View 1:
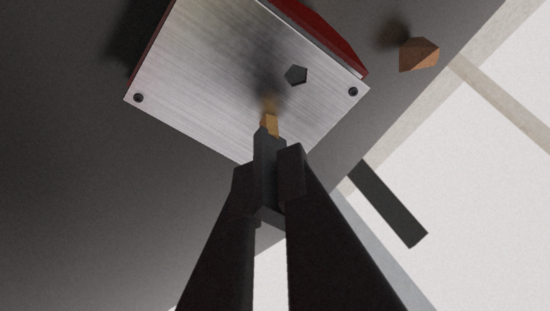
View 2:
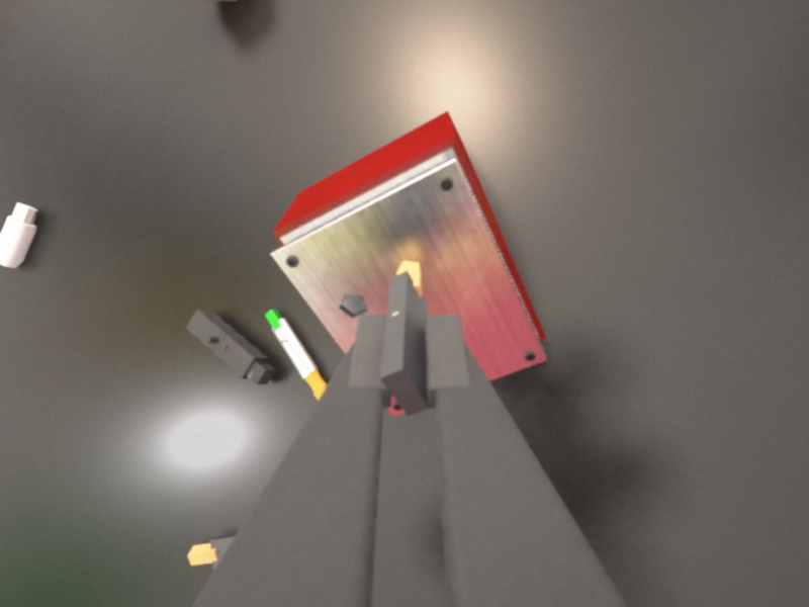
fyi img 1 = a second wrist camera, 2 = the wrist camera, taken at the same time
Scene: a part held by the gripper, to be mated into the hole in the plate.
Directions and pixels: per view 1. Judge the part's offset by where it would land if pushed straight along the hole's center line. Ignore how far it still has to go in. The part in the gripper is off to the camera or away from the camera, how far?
Away from the camera, 20 mm.

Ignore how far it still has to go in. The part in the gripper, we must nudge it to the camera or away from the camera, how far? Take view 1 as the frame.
To the camera, 20 mm.

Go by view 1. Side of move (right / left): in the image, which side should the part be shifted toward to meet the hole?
Right

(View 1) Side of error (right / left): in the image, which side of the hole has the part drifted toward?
Left

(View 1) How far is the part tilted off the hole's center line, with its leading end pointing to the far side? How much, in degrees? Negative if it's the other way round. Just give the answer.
0

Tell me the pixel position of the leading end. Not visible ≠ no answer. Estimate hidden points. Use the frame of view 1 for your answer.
(269, 121)

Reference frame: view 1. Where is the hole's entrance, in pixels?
(296, 75)

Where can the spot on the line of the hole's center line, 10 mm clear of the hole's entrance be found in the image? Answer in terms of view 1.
(298, 85)

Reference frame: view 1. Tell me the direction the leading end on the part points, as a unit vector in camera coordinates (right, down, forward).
[-0.03, -0.58, 0.81]

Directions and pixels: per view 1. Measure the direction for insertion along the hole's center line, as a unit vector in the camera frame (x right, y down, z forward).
[-0.02, -0.58, 0.82]

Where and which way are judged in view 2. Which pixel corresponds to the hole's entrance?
(353, 305)

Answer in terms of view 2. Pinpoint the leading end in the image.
(409, 270)

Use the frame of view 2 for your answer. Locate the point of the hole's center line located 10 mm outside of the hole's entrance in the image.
(350, 321)

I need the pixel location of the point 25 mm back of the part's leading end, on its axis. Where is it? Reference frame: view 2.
(408, 309)

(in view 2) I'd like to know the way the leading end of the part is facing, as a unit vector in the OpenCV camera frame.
[0.02, -0.53, 0.85]

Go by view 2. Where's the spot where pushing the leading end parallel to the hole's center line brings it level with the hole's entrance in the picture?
(409, 269)

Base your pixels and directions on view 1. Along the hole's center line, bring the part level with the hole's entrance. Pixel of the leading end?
(269, 120)
